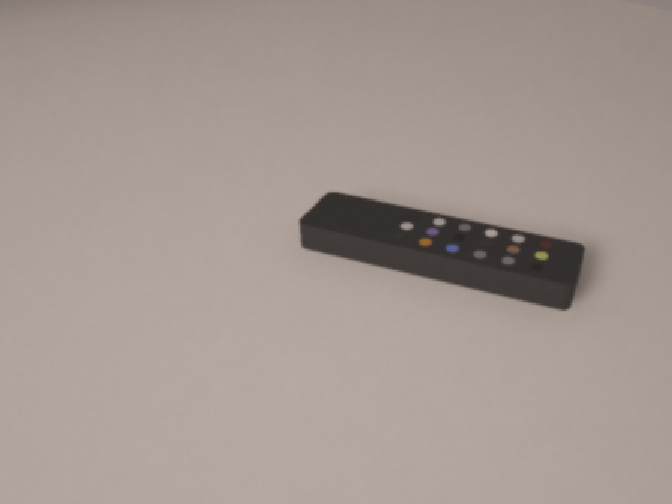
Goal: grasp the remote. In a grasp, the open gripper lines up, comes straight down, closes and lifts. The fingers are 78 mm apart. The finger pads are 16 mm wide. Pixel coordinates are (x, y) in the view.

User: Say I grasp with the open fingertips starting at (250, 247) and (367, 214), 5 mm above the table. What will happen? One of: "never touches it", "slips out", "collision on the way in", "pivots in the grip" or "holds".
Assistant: collision on the way in
